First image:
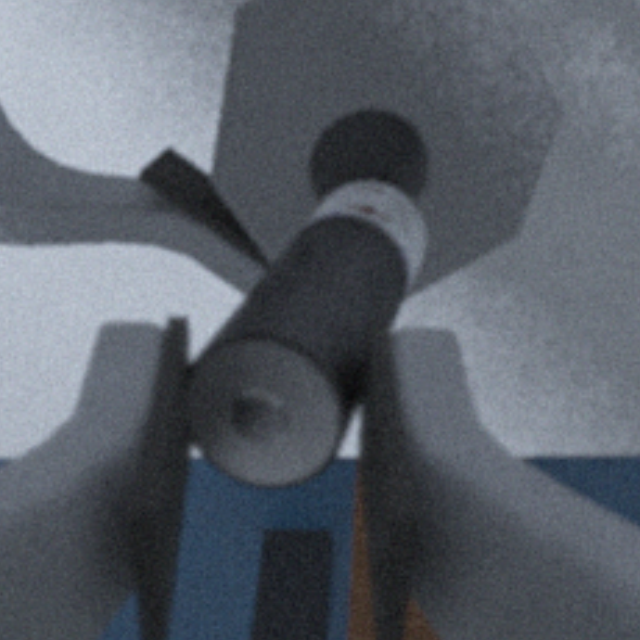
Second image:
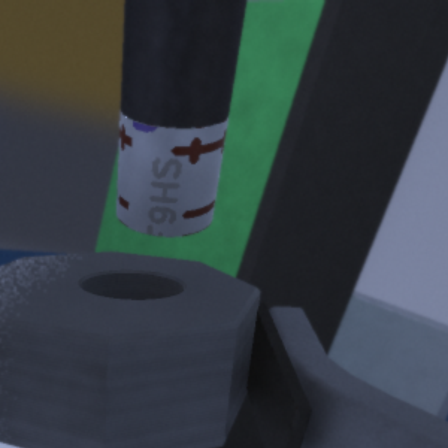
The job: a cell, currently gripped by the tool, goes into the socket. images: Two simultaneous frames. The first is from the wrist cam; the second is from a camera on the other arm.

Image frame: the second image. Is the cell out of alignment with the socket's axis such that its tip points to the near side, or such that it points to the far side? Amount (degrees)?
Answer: 16.2° to the far side

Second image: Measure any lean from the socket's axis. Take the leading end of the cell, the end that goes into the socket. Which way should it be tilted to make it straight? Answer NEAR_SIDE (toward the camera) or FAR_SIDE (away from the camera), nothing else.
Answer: NEAR_SIDE

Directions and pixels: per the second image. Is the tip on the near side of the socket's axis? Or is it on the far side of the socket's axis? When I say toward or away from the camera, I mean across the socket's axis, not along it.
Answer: Far side

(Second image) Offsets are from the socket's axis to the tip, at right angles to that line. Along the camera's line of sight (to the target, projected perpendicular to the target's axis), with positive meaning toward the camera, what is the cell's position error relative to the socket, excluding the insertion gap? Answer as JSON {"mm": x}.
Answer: {"mm": -3}

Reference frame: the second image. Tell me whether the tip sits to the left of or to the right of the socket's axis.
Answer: Right
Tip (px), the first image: (368, 238)
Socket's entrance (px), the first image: (368, 169)
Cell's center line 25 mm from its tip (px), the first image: (337, 289)
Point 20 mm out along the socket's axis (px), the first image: (377, 220)
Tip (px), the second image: (164, 216)
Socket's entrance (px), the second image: (132, 283)
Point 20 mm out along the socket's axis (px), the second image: (136, 176)
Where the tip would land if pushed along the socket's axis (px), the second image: (160, 279)
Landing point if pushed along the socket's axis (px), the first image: (363, 206)

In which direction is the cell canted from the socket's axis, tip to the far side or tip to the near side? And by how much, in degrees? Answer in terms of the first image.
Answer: 11.1° to the far side
